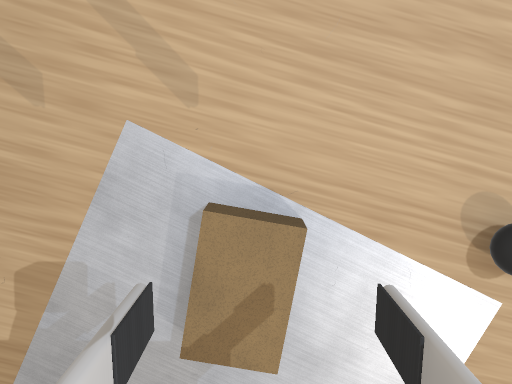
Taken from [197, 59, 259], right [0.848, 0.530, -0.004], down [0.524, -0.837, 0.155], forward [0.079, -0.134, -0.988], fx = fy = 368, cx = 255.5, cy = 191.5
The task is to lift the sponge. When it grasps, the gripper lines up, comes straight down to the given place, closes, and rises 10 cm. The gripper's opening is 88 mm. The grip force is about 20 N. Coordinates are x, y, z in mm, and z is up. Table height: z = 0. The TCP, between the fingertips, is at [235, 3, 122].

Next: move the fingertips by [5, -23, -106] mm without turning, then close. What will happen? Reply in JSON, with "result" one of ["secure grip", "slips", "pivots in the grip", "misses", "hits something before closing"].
{"result": "secure grip"}

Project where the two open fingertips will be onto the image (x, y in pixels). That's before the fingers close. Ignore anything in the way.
[186, 265] and [313, 265]

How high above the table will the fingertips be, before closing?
16 mm

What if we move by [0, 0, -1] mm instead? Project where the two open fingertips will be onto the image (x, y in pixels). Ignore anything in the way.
[154, 305] and [374, 306]

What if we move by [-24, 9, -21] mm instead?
[129, 242] and [327, 243]

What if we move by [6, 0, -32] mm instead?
[182, 281] and [364, 282]
